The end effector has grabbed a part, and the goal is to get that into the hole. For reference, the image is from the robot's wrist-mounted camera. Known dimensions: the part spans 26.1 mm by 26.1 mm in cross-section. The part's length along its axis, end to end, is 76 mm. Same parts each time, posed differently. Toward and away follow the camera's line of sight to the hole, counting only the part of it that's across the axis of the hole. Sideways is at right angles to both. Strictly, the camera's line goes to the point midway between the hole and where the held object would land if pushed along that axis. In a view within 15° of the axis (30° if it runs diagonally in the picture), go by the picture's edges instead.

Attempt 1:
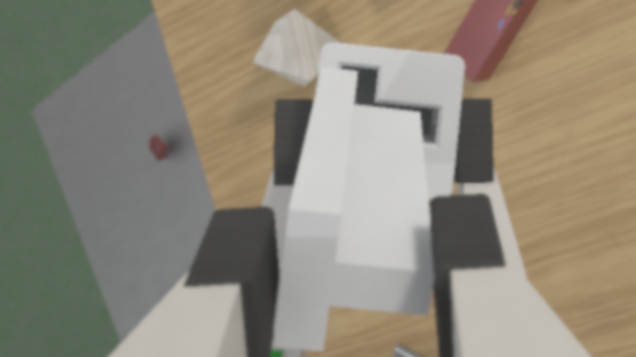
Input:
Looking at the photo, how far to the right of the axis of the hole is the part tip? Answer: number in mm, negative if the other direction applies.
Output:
-5.0

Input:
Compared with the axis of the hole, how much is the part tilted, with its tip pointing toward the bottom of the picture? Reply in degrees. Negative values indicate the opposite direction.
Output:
-17

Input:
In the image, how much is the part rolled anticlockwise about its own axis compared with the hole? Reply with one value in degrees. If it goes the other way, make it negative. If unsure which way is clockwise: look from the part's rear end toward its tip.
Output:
-2

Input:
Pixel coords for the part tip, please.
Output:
(367, 121)

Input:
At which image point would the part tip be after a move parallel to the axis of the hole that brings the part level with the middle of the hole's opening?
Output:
(367, 119)

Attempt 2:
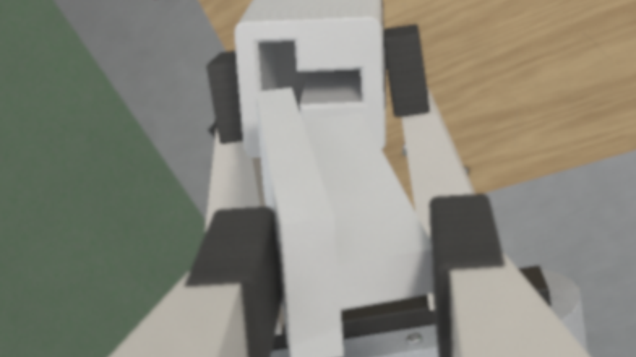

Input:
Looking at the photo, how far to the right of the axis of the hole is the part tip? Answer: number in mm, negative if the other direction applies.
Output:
2.8

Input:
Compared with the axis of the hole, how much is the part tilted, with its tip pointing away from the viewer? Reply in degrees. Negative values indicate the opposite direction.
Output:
6

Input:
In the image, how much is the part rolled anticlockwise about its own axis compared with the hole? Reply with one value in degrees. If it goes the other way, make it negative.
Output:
0

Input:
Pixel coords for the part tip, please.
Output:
(311, 135)

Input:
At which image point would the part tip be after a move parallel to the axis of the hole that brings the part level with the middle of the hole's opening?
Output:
(317, 110)

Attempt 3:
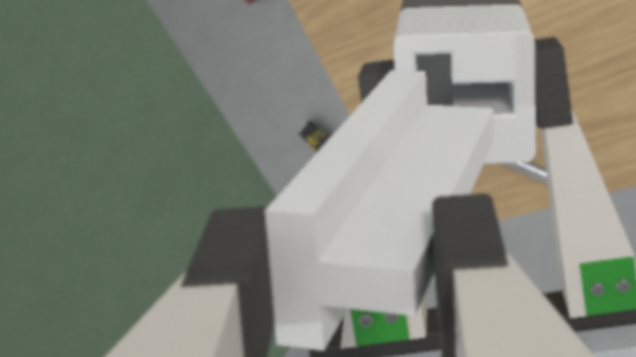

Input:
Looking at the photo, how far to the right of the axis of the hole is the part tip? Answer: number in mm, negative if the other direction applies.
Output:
-6.3

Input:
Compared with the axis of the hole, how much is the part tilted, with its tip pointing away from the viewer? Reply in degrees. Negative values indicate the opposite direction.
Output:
0

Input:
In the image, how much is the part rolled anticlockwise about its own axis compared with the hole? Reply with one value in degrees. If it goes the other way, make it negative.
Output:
0

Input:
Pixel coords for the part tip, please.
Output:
(443, 121)

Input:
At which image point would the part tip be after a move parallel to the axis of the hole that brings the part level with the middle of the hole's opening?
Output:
(443, 90)

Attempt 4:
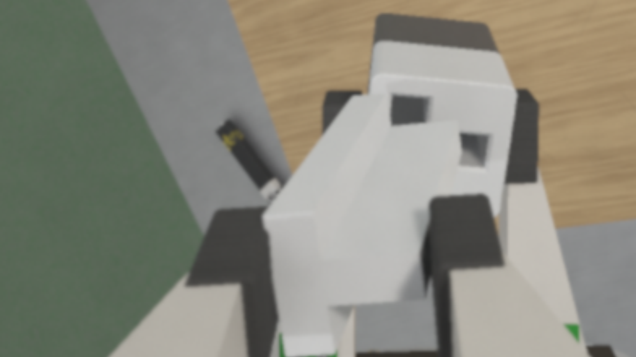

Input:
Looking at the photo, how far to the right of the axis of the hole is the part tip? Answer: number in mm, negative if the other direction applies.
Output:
-7.1

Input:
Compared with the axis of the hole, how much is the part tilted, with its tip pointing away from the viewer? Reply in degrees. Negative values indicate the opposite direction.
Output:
5

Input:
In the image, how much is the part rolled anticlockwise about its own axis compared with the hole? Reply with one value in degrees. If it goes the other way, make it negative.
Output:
14

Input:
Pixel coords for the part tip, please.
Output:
(409, 140)

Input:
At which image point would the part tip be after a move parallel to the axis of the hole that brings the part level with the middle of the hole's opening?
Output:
(408, 128)

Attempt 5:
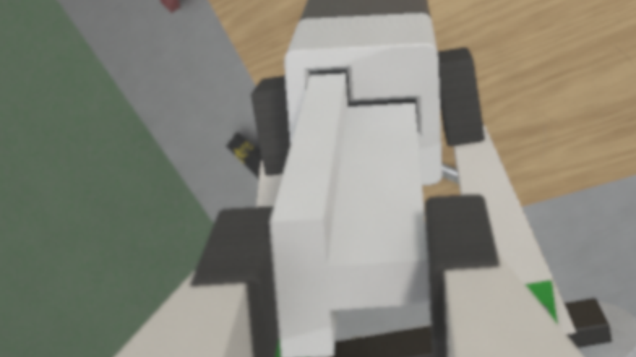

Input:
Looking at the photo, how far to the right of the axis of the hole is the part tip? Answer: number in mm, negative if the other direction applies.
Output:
0.0

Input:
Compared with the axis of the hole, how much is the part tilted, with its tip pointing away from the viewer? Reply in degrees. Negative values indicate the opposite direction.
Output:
0

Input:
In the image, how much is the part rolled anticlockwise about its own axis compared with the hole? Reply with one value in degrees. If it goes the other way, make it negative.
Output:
0

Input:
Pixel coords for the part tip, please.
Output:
(364, 121)

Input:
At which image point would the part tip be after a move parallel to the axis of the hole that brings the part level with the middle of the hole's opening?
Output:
(364, 119)

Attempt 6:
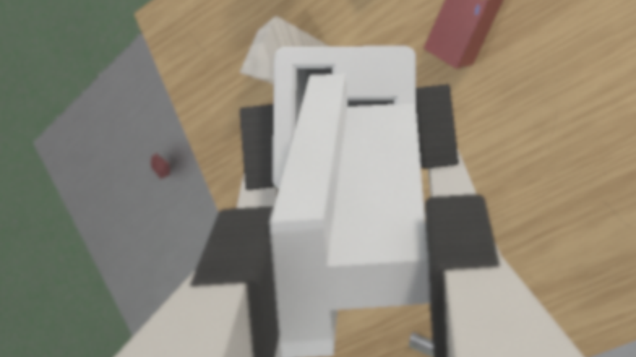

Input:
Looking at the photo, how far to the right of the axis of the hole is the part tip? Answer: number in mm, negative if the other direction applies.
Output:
5.9

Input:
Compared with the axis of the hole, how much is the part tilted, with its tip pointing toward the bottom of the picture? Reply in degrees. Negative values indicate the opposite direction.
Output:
-17

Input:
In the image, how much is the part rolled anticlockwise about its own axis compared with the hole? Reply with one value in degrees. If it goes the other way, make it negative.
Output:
3

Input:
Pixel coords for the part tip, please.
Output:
(364, 121)

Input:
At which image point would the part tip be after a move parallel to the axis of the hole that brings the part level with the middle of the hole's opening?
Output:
(366, 116)

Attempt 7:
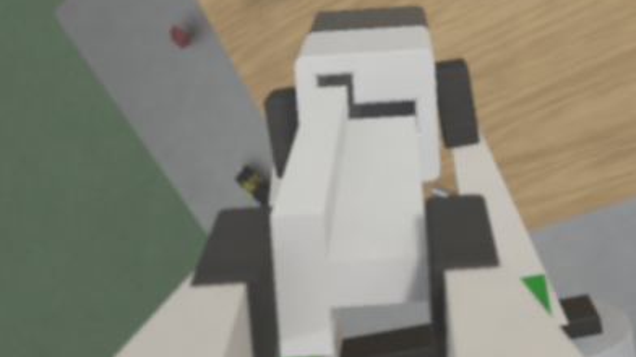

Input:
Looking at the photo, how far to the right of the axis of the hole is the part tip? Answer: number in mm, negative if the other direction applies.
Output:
-0.4

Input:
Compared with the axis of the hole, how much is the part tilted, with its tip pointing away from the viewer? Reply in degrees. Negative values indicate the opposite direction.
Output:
0

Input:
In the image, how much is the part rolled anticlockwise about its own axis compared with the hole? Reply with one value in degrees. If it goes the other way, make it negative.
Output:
-1

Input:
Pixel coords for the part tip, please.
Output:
(365, 134)

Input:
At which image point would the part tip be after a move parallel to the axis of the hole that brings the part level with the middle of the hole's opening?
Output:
(367, 108)

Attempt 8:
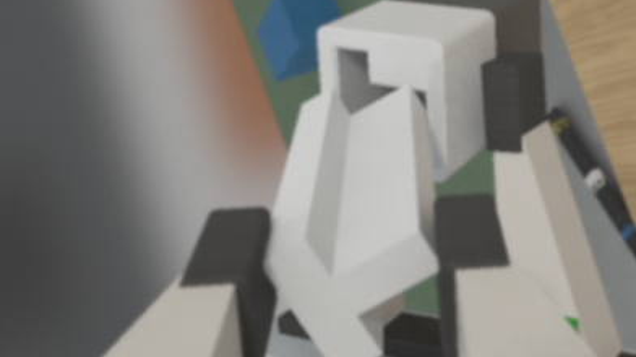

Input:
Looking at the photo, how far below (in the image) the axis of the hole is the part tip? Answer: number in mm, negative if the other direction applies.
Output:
2.9

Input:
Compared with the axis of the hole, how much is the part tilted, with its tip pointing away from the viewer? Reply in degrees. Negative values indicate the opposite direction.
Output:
27

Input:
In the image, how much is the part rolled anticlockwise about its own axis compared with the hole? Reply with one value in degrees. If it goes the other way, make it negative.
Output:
27

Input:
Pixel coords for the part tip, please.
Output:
(373, 121)

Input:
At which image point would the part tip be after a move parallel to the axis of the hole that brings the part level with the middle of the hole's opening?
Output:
(389, 110)
